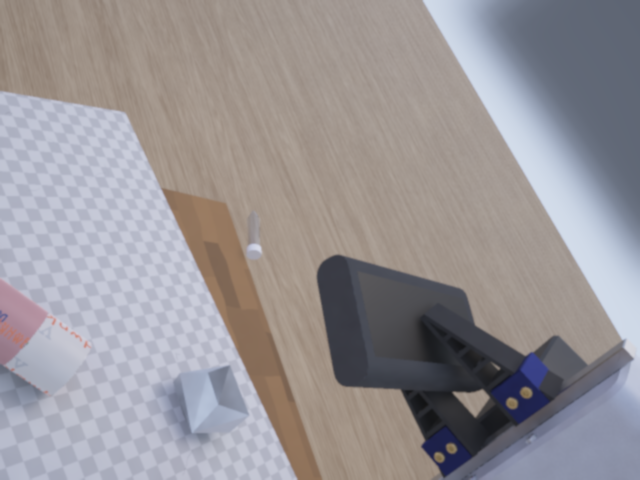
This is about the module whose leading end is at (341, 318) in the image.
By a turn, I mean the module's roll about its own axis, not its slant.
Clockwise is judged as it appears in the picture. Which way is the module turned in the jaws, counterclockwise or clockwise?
clockwise
